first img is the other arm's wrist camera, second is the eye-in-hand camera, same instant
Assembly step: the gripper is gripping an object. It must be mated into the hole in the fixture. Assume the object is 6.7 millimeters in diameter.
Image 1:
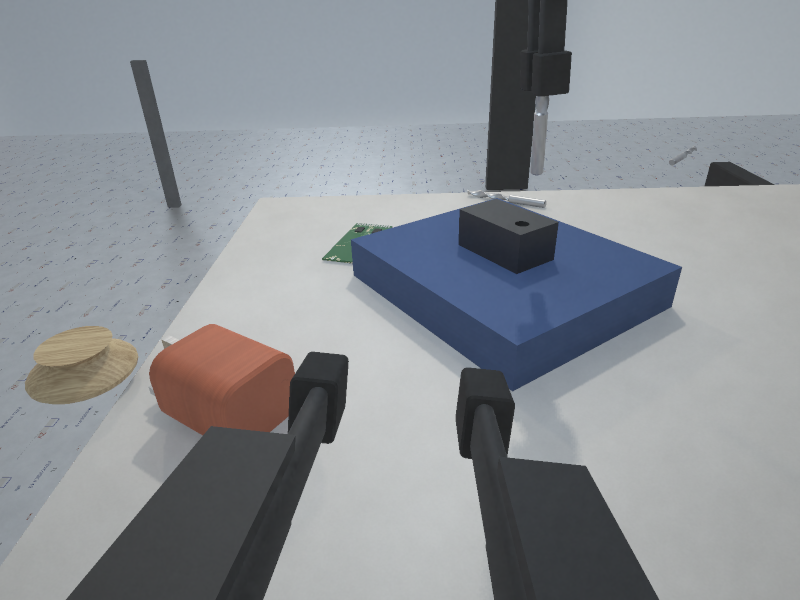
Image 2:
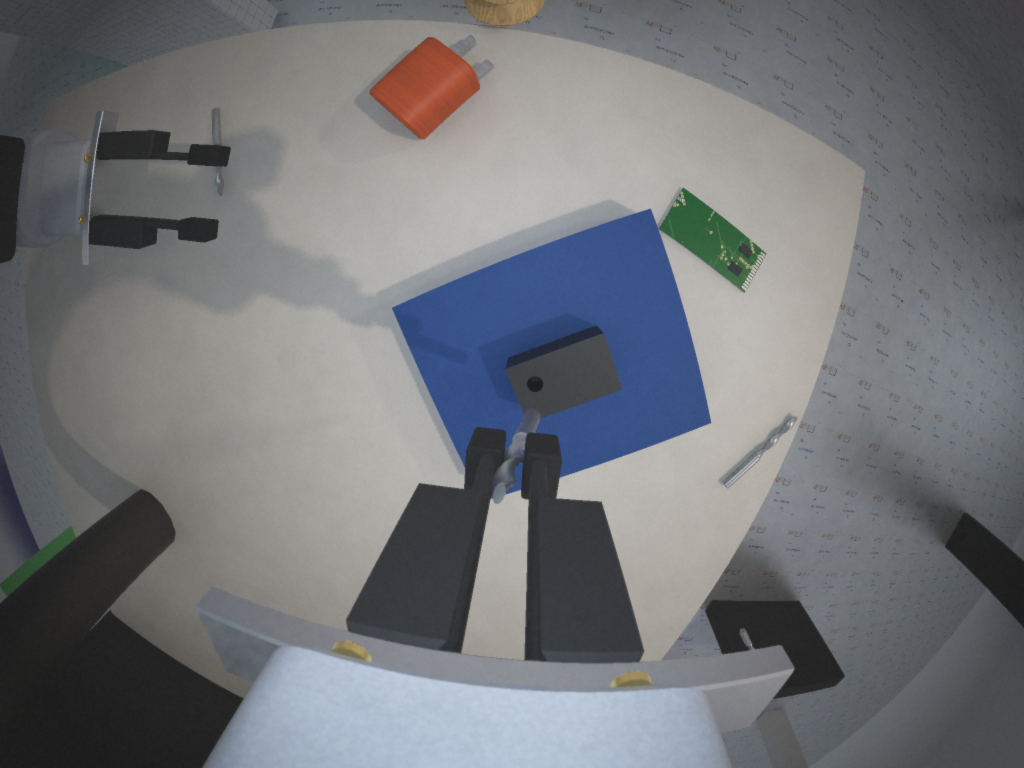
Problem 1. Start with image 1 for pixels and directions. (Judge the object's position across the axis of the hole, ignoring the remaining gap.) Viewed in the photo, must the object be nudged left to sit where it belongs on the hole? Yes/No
Yes
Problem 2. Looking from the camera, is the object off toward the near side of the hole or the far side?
Far side
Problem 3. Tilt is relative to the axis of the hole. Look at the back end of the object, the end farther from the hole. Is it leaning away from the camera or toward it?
Toward it
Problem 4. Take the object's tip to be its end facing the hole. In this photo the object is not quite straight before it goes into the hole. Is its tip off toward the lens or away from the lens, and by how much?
Away from the lens, 8°
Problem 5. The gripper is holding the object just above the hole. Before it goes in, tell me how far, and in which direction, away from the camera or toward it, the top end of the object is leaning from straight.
8 degrees, toward the camera
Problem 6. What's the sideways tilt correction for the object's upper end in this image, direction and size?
Right, 2°
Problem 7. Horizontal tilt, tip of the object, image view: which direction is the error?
Right
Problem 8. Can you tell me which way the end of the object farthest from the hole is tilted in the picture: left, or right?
Left
